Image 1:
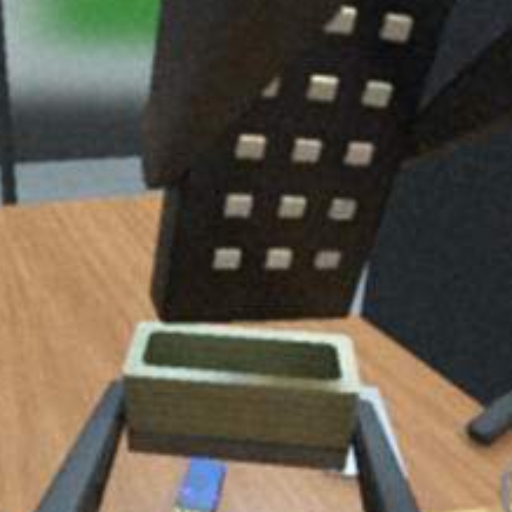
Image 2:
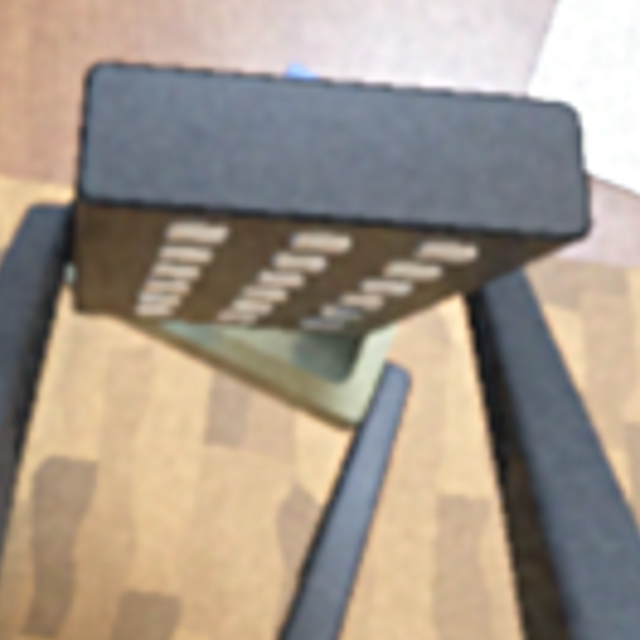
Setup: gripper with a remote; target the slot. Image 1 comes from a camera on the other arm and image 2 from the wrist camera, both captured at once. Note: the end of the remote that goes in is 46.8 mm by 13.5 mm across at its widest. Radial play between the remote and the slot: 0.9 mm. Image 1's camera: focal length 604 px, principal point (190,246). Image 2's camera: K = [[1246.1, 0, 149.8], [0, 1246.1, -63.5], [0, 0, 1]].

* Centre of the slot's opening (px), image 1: (241,354)
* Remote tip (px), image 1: (250,307)
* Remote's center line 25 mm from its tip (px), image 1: (273,210)
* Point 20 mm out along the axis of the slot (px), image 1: (245,284)
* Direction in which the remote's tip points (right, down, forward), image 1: [-0.16, 0.88, 0.45]
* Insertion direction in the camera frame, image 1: [-0.01, 0.89, 0.45]
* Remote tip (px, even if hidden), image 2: (225,281)
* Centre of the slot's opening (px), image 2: (226,279)
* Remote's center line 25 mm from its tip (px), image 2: (247,255)
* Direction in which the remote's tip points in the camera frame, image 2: [-0.06, 0.39, 0.92]
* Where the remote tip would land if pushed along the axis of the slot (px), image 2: (226,300)
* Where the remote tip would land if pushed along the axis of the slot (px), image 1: (246,361)
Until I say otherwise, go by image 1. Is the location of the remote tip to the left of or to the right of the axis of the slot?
Right
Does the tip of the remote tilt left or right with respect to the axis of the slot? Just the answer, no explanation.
Left
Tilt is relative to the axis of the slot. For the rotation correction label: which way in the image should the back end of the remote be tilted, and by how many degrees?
Left, 8.4°
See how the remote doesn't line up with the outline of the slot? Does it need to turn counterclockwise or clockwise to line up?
clockwise
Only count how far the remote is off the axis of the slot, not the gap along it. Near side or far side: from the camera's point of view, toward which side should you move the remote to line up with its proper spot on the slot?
Far side
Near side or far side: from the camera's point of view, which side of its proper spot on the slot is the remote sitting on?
Near side
